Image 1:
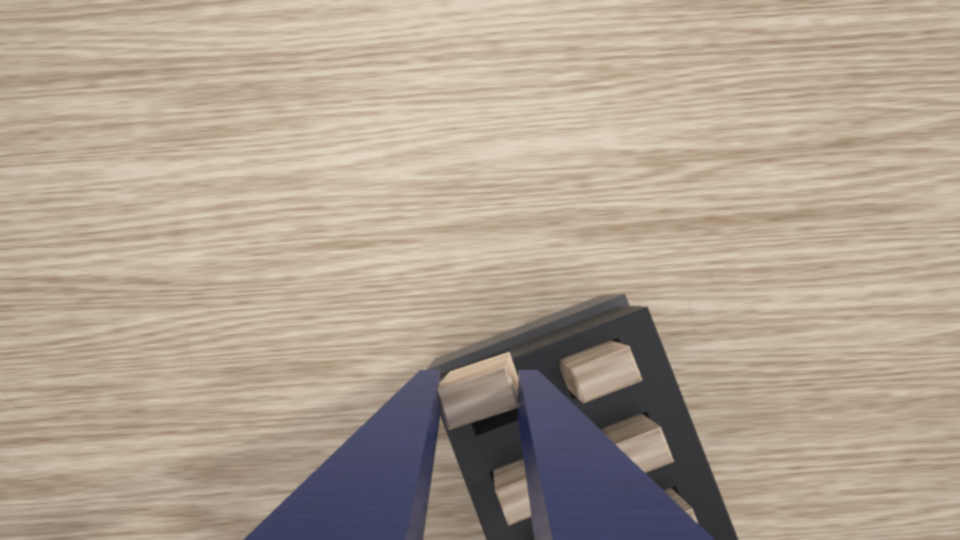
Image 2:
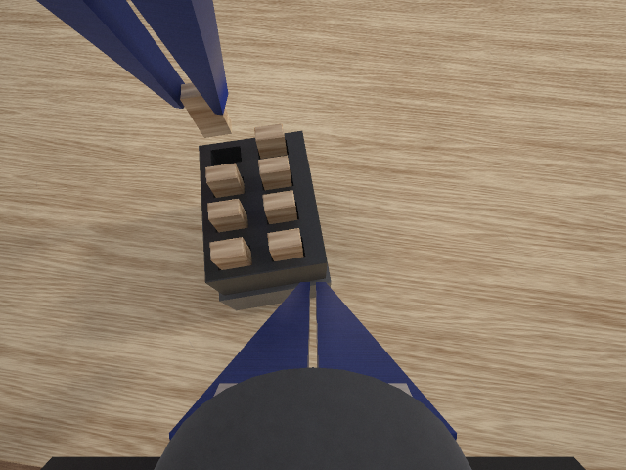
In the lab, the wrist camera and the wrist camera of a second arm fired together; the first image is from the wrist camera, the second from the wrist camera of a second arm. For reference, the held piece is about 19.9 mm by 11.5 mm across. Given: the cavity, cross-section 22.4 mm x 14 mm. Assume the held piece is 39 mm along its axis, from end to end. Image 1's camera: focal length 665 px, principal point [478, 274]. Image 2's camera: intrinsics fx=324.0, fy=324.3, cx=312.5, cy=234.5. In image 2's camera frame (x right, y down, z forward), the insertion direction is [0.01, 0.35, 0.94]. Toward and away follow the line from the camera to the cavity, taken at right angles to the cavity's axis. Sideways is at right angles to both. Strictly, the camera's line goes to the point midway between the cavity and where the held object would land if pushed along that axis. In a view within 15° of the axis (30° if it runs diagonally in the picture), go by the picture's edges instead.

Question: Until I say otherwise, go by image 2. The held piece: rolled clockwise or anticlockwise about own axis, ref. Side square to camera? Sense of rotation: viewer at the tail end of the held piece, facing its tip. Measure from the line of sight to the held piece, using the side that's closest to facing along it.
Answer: Clockwise
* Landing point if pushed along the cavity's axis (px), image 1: [485, 373]
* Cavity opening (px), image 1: [499, 405]
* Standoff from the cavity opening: 15 mm
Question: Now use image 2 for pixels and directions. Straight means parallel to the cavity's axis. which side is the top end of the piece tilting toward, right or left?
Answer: left
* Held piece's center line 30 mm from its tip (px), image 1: [479, 392]
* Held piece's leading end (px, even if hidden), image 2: [218, 130]
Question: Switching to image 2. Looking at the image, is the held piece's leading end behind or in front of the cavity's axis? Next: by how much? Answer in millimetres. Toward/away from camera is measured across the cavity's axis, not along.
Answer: Behind, 11 mm
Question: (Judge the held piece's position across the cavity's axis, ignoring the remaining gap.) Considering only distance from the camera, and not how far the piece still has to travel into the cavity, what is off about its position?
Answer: It is too far from the camera
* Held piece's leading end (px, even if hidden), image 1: [485, 378]
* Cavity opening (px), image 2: [226, 155]
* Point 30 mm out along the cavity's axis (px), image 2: [214, 129]
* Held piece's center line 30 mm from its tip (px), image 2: [201, 99]
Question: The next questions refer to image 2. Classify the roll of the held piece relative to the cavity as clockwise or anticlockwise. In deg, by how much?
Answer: Clockwise, 2 deg
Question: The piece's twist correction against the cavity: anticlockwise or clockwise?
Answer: The twist correction is anticlockwise.
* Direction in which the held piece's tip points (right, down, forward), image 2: [0.08, 0.35, 0.93]
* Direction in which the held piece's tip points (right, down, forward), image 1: [0.07, 0.03, 1.00]
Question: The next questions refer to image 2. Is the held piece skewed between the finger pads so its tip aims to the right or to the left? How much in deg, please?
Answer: Right, 4 deg
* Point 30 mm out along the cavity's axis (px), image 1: [502, 420]
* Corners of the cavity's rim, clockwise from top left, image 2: [210, 150], [240, 146], [241, 161], [211, 166]
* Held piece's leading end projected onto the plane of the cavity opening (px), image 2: [224, 143]
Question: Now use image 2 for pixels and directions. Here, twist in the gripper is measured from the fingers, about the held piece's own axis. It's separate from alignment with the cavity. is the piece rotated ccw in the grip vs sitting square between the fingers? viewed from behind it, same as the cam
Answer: yes
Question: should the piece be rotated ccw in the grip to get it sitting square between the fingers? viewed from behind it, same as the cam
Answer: no
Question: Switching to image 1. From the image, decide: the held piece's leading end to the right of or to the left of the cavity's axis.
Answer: Left
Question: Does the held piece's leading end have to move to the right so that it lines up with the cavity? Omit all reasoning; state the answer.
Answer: Yes
